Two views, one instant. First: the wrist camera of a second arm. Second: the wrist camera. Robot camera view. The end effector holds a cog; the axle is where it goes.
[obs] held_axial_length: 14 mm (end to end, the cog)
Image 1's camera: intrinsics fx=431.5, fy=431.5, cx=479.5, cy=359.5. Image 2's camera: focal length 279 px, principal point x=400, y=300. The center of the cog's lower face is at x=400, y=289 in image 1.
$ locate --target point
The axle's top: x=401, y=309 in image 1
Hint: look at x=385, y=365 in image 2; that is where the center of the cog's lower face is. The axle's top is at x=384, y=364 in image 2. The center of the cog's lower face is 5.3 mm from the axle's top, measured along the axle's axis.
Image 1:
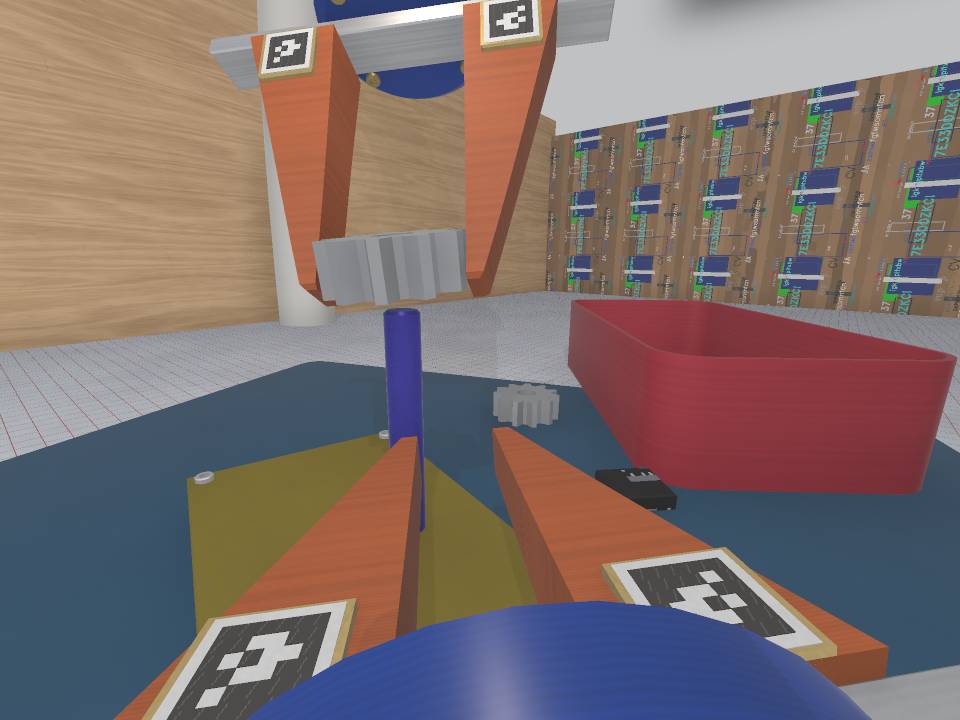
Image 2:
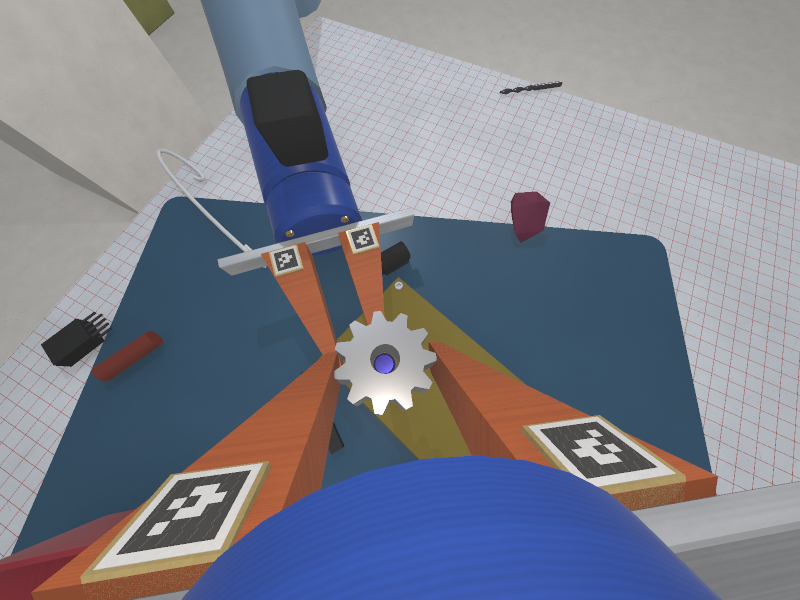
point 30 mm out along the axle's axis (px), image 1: x=397, y=191
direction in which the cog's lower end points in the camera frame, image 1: [0.08, 0.94, 0.33]
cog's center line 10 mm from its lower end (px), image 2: x=385, y=360
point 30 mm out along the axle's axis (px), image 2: x=378, y=356
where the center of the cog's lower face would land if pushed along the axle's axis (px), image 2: x=386, y=366
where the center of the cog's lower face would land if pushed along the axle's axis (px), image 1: x=400, y=309
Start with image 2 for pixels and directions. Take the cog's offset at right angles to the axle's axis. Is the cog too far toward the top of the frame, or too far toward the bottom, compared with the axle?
Too far toward the bottom
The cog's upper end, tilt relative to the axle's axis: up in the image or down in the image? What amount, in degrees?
6 degrees up
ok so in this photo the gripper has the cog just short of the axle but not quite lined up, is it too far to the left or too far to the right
too far to the right
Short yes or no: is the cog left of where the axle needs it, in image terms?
No
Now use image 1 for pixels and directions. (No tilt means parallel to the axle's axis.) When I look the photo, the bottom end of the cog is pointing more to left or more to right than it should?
right
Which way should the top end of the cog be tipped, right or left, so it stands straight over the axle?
It should be tipped right.
